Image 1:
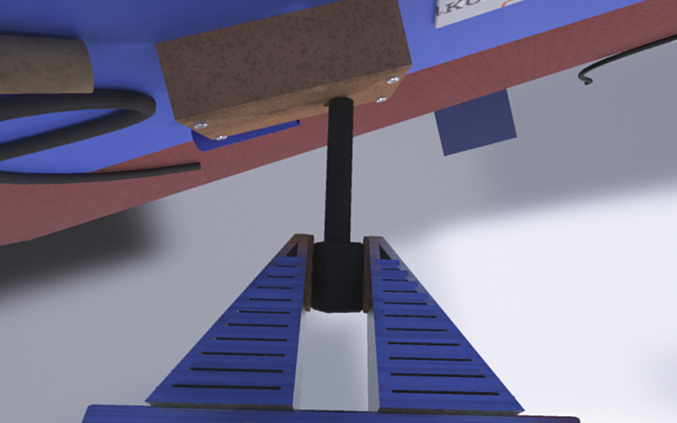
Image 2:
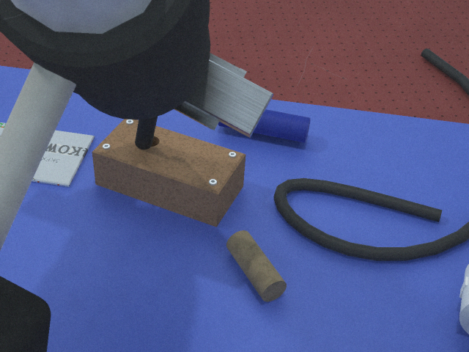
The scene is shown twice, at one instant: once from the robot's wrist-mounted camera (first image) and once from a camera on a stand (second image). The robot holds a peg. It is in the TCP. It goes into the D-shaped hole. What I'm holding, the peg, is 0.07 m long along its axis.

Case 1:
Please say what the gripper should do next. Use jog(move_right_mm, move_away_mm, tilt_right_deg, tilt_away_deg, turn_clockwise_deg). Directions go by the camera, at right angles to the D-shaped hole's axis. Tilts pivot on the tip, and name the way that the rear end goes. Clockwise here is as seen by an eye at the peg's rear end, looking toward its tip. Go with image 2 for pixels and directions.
jog(3.9, 3.3, -8, 18, -25)
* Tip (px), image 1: (342, 102)
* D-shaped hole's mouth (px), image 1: (335, 102)
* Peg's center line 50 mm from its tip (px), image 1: (337, 247)
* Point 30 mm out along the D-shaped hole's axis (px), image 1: (355, 184)
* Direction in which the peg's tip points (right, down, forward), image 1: [0.03, -0.99, 0.16]
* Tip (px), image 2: (143, 142)
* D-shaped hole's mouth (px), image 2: (150, 141)
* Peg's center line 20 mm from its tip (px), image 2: (147, 121)
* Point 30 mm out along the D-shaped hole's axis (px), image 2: (149, 94)
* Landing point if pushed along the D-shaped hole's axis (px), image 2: (143, 145)
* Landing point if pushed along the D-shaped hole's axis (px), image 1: (340, 97)
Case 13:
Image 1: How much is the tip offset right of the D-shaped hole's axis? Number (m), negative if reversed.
0.0022
